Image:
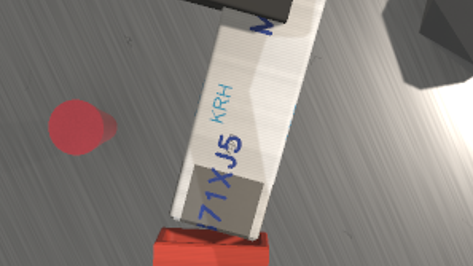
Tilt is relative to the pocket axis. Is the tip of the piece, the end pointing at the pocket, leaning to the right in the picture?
No
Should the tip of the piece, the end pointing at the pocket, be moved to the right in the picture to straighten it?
Yes
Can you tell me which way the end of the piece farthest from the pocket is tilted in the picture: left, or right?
Right
